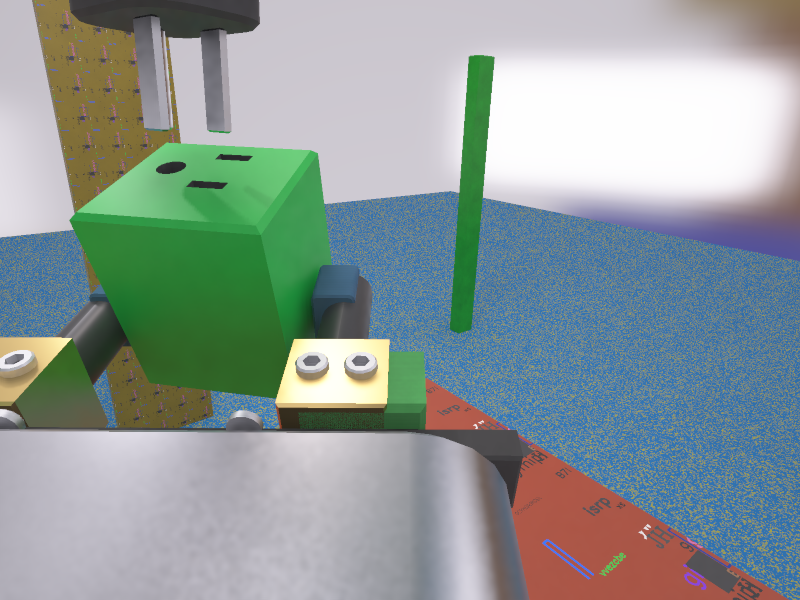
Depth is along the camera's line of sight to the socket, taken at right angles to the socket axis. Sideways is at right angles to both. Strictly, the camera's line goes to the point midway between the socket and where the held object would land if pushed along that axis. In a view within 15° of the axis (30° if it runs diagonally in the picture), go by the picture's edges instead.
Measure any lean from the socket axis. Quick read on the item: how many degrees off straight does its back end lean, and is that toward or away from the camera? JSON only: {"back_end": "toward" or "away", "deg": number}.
{"back_end": "away", "deg": 18}
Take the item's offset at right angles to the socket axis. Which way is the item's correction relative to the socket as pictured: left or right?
Right
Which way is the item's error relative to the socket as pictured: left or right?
Left
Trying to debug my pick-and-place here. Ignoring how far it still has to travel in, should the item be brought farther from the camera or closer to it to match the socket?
Closer
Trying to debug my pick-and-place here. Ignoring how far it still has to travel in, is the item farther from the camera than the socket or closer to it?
Farther
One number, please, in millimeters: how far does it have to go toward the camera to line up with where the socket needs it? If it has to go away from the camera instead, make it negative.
+2.1 mm
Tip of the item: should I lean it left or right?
Right.
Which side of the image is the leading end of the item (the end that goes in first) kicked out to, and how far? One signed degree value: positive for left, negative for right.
12°
